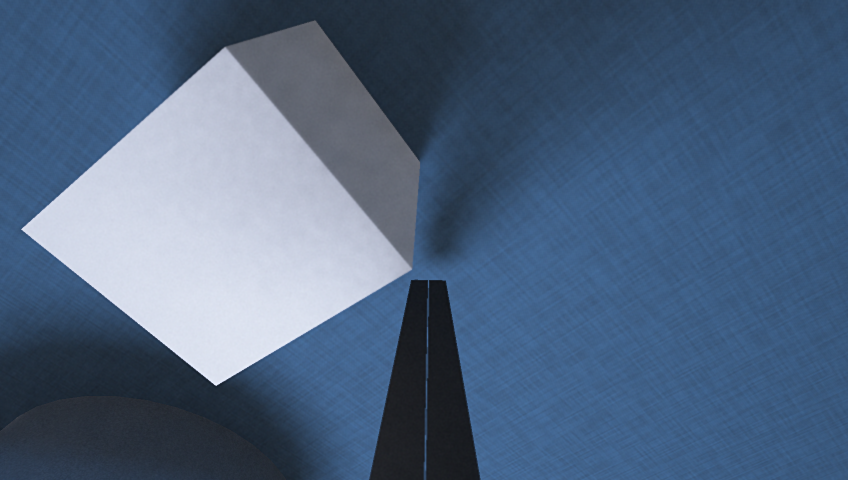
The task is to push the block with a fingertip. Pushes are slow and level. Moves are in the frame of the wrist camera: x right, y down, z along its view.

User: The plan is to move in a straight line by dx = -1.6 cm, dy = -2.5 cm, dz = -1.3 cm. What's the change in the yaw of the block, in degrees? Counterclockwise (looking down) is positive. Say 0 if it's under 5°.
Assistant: 17

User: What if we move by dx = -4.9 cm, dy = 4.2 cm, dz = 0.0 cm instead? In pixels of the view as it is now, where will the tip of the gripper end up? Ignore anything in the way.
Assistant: (230, 467)

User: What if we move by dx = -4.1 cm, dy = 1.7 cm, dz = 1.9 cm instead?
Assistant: (286, 347)
